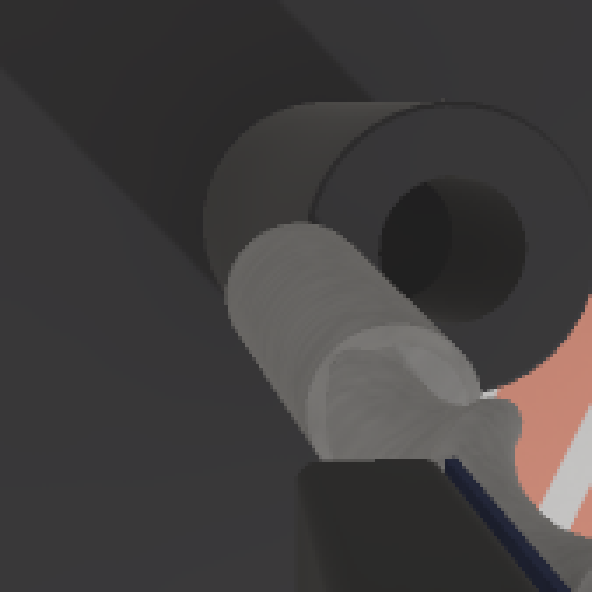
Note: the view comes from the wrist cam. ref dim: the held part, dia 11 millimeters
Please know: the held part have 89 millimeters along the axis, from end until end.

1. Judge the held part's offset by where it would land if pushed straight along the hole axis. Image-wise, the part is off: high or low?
Low
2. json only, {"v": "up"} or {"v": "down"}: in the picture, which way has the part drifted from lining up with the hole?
{"v": "down"}
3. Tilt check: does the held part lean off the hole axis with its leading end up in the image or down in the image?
up
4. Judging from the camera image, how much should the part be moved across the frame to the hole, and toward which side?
12.3 mm toward the right
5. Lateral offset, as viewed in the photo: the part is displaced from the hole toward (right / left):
Left
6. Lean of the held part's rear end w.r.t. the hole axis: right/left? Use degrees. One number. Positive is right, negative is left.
-2
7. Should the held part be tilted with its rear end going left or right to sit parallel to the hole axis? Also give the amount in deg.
right, 2°
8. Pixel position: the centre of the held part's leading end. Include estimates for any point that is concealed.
(295, 290)
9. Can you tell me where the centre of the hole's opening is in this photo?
(452, 249)
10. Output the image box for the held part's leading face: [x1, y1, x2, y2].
[238, 234, 352, 346]
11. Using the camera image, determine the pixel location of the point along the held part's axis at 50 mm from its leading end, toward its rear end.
(431, 454)
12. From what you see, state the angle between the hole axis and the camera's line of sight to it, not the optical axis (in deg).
15°
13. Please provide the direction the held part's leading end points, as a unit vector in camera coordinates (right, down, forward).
[0.01, -0.18, 0.98]
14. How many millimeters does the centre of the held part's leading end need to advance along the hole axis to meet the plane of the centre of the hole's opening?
Unclear from nearly end-on: roughly 0 to 10 mm. A side view would settle it.
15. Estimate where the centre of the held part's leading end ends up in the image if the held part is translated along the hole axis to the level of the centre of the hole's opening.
(293, 290)
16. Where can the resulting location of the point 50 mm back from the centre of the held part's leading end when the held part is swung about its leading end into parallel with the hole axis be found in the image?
(465, 350)
